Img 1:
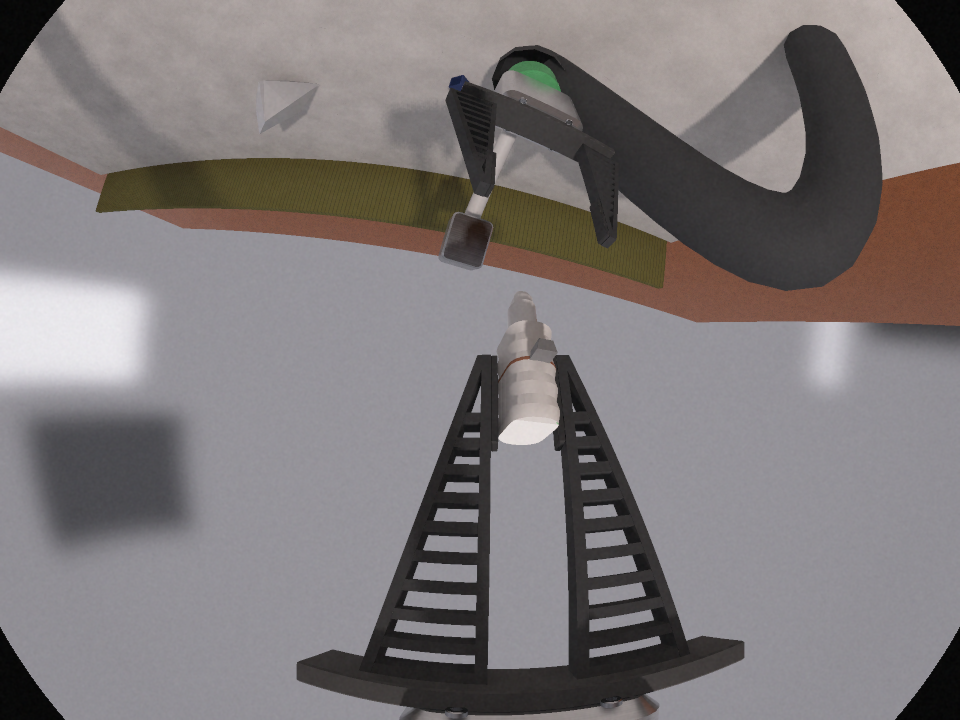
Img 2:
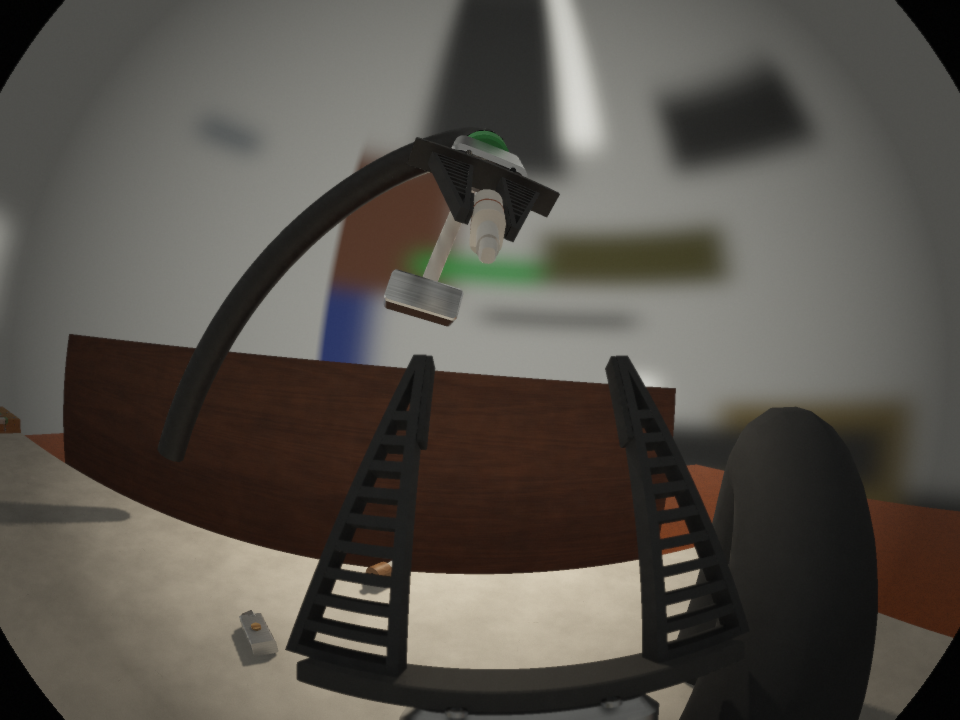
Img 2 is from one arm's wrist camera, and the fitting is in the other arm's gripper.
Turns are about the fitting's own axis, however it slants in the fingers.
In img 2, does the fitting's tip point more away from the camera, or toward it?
Toward

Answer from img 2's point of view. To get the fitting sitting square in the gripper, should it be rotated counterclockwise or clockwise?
Clockwise

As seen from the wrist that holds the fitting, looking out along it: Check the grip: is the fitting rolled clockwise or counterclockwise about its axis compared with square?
Clockwise

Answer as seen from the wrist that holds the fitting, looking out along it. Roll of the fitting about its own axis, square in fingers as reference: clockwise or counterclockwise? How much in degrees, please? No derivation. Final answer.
Clockwise, 16°

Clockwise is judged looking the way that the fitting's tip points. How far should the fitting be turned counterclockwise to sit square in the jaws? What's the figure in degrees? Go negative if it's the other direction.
16
